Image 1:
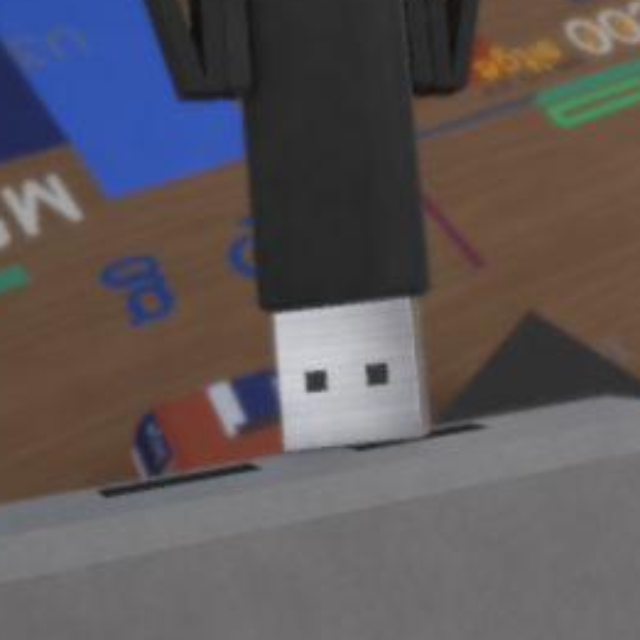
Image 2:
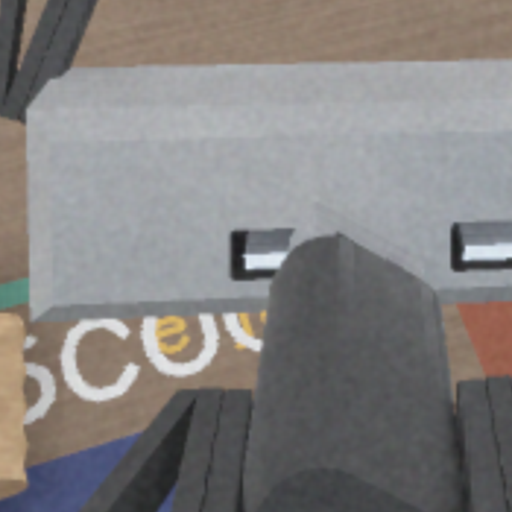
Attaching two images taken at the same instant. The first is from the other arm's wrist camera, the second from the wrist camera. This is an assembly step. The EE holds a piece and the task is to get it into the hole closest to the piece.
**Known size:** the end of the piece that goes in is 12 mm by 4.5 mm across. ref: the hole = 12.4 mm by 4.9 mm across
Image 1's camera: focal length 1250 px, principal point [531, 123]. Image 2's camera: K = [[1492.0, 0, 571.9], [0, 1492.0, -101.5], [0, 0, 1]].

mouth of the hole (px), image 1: [417, 436]
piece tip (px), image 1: [358, 443]
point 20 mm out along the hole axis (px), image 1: [394, 210]
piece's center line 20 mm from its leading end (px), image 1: [338, 213]
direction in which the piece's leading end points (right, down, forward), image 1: [0.11, 0.98, -0.16]
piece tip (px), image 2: [356, 249]
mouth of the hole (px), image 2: [297, 253]
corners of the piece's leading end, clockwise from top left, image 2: [314, 198], [423, 259], [398, 298], [288, 238]
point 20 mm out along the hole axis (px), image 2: [293, 336]
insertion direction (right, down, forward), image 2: [-0.17, -0.10, 0.98]
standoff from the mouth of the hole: 0.3 mm
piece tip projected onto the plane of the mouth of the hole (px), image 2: [356, 248]
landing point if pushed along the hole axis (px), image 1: [359, 447]

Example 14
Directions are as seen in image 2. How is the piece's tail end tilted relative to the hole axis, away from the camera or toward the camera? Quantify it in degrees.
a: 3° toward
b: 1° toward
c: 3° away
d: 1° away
c

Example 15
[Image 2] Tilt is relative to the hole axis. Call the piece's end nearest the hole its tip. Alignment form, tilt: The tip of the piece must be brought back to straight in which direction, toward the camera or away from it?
The tip must be brought back 3° away from the camera.

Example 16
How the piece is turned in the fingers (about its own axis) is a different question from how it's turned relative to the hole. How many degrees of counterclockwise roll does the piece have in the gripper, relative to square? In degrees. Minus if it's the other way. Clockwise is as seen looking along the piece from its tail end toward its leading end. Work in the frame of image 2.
-32

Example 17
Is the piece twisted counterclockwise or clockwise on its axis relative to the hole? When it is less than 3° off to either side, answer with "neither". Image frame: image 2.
clockwise

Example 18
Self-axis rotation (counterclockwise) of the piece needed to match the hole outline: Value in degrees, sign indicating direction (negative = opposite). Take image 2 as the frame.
32

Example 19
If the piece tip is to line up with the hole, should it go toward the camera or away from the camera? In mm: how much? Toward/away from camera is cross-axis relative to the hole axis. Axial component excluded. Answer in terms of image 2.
away, 0.2 mm

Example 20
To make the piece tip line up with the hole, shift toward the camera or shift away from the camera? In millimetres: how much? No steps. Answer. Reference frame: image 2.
away, 0.2 mm
